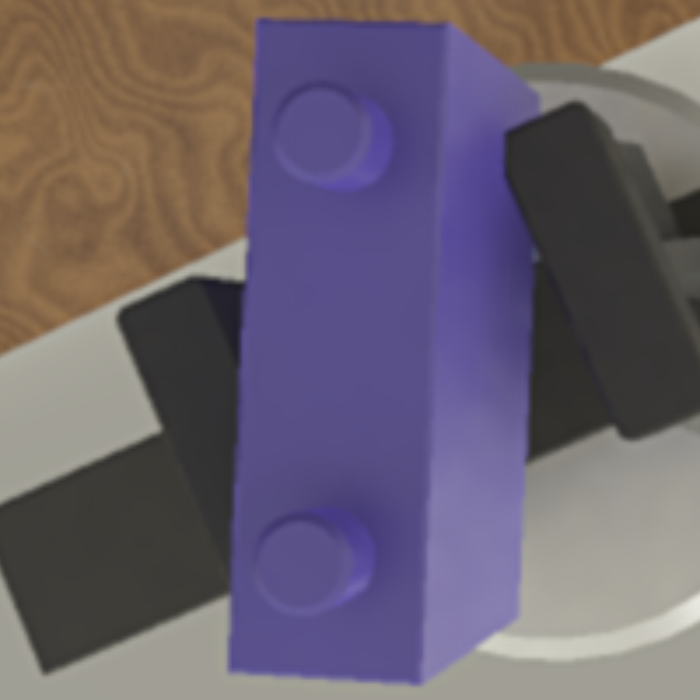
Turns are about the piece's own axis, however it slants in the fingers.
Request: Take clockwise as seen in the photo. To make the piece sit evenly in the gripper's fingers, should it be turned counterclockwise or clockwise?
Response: Counterclockwise
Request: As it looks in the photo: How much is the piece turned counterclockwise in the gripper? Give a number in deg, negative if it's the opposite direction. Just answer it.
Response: -26
